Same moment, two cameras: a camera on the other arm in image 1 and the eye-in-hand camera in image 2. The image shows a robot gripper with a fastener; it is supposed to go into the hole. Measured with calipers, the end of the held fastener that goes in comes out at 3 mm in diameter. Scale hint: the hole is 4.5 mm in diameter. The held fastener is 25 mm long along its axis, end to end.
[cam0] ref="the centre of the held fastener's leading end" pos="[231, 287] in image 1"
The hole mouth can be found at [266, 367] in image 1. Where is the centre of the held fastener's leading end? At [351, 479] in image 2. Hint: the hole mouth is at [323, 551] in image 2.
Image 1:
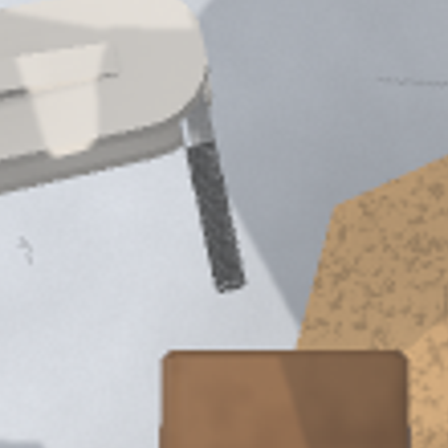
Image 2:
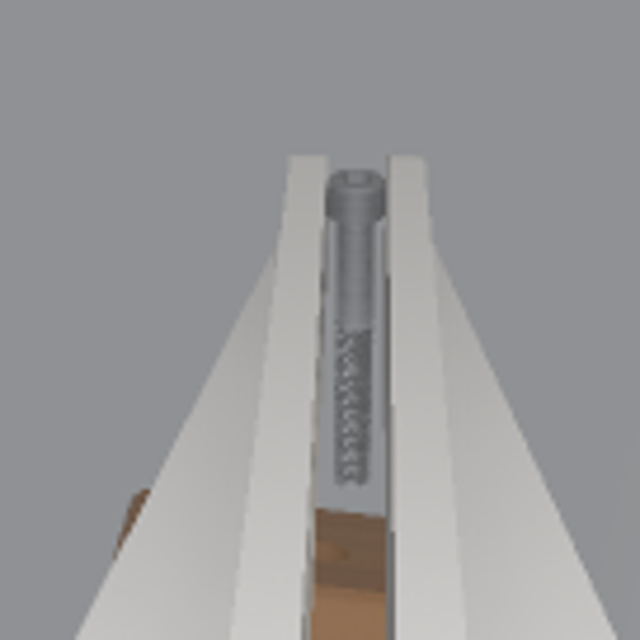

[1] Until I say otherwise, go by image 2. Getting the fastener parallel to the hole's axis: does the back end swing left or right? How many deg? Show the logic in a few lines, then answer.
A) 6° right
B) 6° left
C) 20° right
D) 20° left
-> Tip at [351, 479]
20 mm back along its center line: [355, 243]
If it were straight, that would be at [382, 228]
The difference has a component of 25.0 px left
At about 12.82 px/mm, that's 25.0 / 12.82 = 2.0 mm
Its back end leans asin(2.0 / 20) = 6° that way, so its tip points right
Answer: A
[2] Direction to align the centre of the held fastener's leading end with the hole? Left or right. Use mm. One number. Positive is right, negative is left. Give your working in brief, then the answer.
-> Tip at [351, 479], hole at [323, 551]
Gap along the axis ≈ 7.0 mm
Pushed straight in, it lands at [340, 567]
Its miss has a component of 18.7 px right
Scale that way ≈ 12.55 px/mm
Offset = 18.7 / 12.55 = 1.5 mm
Answer: -1.5
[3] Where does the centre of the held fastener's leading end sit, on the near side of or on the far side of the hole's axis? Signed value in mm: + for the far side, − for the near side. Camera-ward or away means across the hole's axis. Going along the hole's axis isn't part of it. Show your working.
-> Image 2: tip at [351, 479], hole at [323, 551]
Image 1: tip at [231, 287], hole at [266, 367]
Let g be the gap along the axis, d the offset away from image 2's camera, and s the offset to the right in image 2
s ≈ 1.5 mm
In image 2 it looks 5.7 mm out along the axis: 0.95 g + 0.31 d = 5.7
In image 1 it looks -3.2 mm across the axis (right is positive): 1.0 d - 0.05 s = -3.2
Solving: g = 7.0 mm, d = -3.1 mm
Answer: -3.1
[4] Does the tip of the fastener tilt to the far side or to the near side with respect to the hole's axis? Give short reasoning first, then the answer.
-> If it were straight, the fastener would be seen about 74° from end-on
It's seen about 61° from end-on
Its back end leans 74 - 61 = 13° to the near side, so its tip points to the far side
Answer: Far side
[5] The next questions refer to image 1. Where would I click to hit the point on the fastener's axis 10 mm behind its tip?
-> [208, 182]
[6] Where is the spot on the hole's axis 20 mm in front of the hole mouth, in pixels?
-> [267, 147]
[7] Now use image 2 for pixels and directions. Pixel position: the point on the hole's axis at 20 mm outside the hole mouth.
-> [354, 305]
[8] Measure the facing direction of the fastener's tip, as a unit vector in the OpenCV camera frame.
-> [-0.02, 0.98, 0.22]
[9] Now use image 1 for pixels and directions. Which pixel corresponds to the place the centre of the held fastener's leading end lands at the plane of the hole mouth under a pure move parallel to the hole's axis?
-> [231, 366]
